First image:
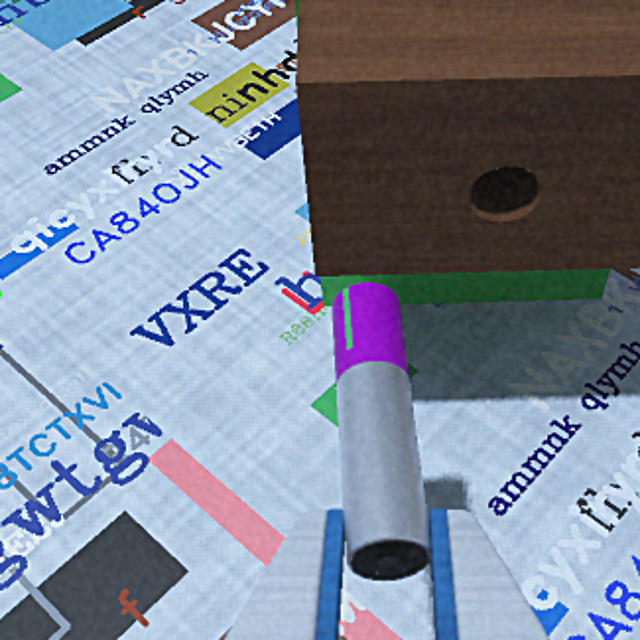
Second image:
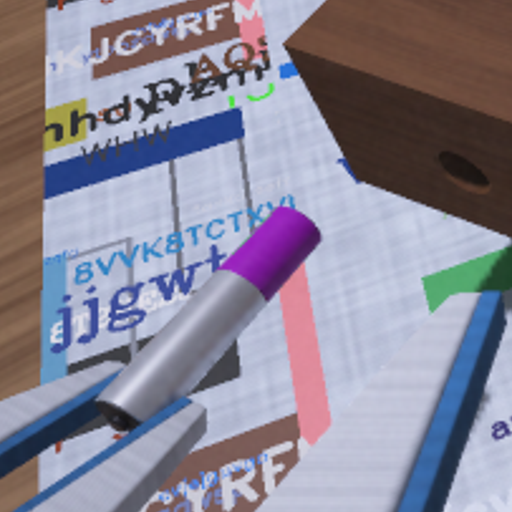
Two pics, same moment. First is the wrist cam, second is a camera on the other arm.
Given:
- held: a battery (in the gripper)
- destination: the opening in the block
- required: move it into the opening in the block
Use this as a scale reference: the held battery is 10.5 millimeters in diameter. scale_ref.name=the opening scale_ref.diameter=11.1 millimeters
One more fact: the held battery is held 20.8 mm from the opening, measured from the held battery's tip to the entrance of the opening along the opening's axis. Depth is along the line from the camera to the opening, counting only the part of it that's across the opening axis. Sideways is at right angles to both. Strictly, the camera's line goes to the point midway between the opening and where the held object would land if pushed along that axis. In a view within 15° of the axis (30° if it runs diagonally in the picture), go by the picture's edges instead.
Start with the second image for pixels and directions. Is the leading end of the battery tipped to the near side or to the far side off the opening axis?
far side

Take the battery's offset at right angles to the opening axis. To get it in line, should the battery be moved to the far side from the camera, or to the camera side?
To the camera side, 16 mm.
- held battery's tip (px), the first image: [365, 305]
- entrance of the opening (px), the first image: [504, 195]
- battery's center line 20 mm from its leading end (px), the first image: [375, 407]
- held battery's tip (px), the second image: [298, 224]
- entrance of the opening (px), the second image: [462, 172]
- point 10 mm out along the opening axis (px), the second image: [431, 212]
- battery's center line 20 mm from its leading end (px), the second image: [225, 305]
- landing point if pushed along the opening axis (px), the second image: [366, 144]
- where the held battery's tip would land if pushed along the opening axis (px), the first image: [363, 208]

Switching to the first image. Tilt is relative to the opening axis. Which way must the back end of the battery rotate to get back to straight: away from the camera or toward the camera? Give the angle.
Away from the camera, 5.9°
